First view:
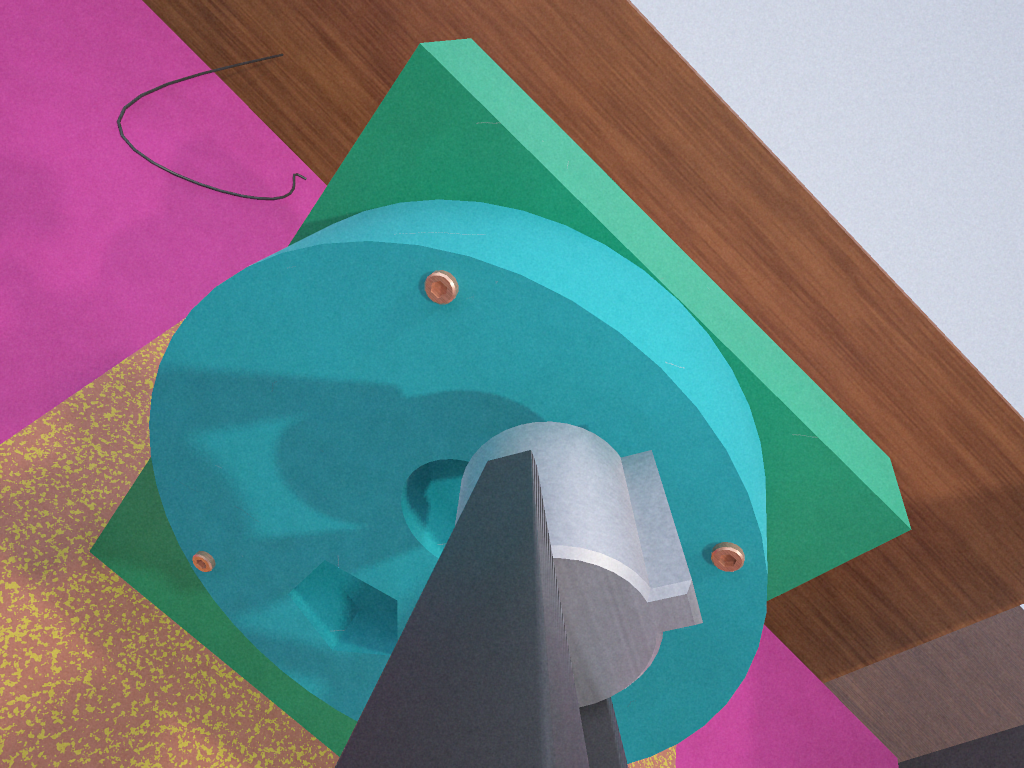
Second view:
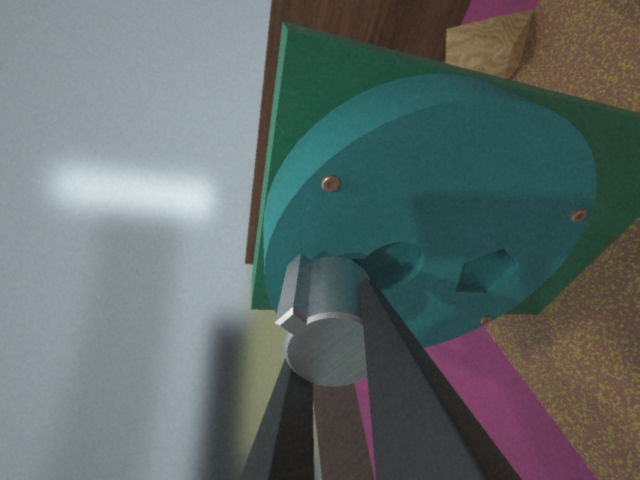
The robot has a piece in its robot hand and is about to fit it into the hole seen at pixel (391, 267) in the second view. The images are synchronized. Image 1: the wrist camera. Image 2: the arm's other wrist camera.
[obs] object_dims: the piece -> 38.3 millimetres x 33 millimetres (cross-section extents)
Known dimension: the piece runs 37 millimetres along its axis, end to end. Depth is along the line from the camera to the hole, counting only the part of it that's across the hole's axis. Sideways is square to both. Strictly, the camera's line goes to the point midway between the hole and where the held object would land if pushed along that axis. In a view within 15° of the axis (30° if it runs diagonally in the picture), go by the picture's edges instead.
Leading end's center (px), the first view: (545, 492)
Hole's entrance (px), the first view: (465, 518)
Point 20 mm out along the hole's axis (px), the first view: (432, 574)
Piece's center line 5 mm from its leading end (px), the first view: (546, 507)
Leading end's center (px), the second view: (332, 288)
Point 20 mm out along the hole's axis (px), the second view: (405, 298)
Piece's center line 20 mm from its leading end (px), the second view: (333, 319)
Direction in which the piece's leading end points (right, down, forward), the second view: [0.02, -0.45, 0.89]
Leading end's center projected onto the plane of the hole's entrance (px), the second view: (325, 261)
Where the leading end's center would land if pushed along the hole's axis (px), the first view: (565, 446)
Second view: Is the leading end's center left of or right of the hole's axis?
Left
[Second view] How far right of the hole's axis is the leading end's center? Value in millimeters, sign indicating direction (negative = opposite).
-29.2
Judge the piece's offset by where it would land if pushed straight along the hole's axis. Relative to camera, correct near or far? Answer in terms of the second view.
Far
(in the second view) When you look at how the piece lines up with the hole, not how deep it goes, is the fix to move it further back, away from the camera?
Yes
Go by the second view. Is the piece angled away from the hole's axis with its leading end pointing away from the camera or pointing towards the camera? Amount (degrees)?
16° away
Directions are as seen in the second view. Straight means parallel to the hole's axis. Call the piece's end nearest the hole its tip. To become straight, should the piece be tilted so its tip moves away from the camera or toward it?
It should be tilted so its tip moves toward the camera.
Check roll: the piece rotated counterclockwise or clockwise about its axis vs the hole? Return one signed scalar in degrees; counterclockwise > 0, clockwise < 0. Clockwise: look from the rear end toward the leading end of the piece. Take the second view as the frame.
-32
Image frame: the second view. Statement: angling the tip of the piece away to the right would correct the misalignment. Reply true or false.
false
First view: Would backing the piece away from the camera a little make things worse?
No
